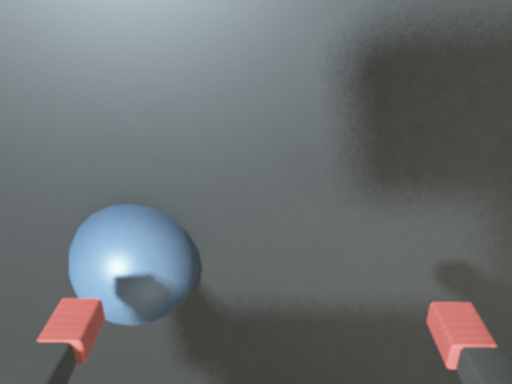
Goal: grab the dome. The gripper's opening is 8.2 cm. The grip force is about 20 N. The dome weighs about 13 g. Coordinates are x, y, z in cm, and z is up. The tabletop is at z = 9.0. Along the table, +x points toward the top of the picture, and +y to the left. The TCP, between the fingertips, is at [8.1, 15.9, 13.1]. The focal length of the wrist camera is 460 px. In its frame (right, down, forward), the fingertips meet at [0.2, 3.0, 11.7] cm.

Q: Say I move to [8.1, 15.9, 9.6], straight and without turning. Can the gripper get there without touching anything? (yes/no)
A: no

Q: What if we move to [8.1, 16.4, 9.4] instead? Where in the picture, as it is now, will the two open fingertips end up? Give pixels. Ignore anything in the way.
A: [126, 231] and [376, 233]

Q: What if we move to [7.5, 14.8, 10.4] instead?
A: [169, 265] and [433, 267]
